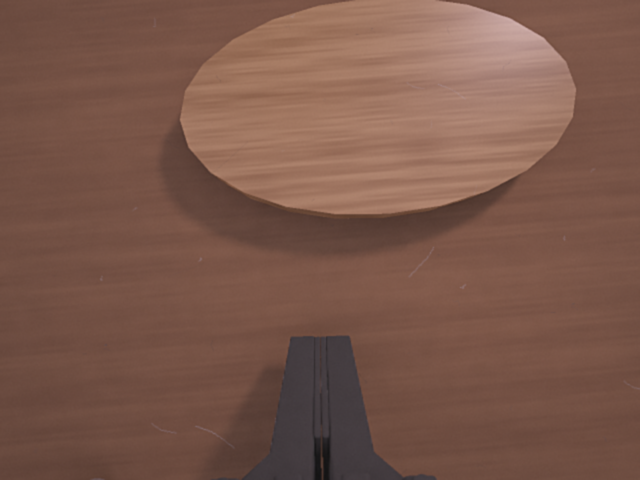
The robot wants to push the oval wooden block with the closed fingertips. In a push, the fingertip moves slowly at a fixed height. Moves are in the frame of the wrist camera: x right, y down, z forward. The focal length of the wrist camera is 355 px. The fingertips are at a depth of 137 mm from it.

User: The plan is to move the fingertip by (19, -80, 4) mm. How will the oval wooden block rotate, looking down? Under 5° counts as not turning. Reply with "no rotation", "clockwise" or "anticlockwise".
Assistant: no rotation
